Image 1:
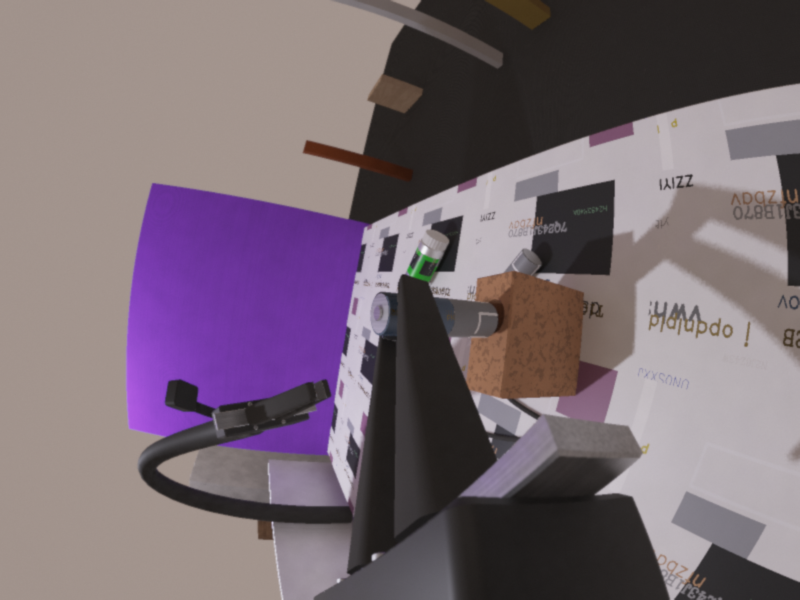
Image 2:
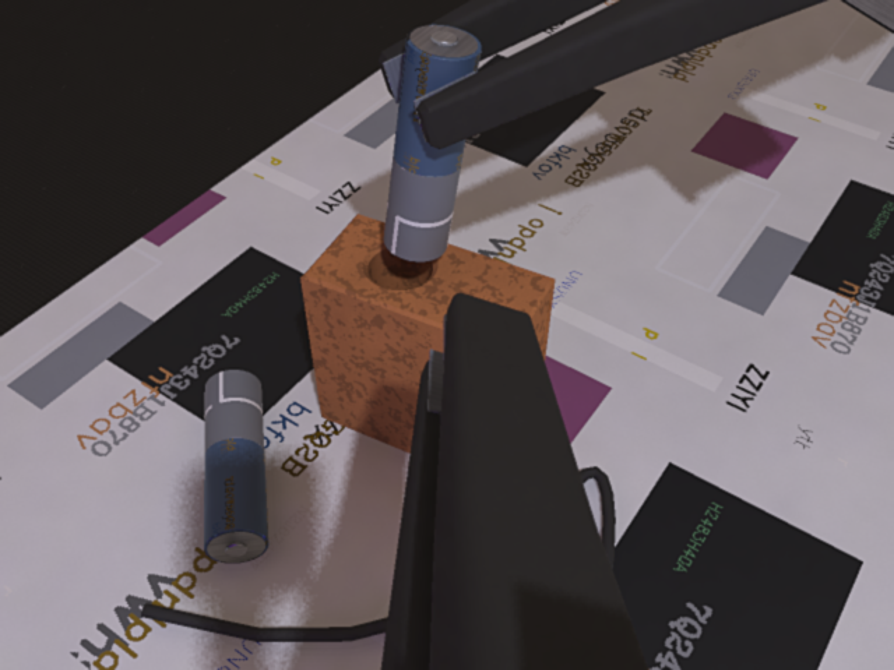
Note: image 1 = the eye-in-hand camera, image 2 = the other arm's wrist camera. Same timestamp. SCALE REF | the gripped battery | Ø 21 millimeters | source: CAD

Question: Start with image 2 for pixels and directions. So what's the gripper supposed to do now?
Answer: Tilt the gripped battery's back end 8° left and 3° toward the camera, pivoting on its tip. Move the gripped battery 5 mm left and 2 mm toward the camera. Then push it straight in.
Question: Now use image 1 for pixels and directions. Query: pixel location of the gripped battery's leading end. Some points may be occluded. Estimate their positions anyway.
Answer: (485, 320)
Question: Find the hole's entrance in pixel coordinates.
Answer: (490, 316)
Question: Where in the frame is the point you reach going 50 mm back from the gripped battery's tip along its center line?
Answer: (414, 315)
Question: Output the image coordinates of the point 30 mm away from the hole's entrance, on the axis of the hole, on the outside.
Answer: (450, 308)
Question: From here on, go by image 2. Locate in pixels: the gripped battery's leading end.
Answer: (415, 242)
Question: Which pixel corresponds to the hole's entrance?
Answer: (400, 264)
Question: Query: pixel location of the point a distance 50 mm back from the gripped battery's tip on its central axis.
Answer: (434, 105)
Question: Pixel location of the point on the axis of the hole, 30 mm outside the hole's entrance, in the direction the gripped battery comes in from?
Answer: (397, 192)
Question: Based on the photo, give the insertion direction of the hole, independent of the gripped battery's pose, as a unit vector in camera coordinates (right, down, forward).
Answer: [-0.01, 0.69, 0.73]
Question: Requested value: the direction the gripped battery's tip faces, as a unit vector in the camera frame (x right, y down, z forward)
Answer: [-0.14, 0.72, 0.68]
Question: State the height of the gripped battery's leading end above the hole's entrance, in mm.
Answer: 8 mm
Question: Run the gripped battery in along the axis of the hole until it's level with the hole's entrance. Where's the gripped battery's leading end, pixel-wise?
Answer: (415, 259)
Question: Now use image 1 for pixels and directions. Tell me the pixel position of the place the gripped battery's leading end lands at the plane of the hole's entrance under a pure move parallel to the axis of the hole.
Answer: (494, 321)
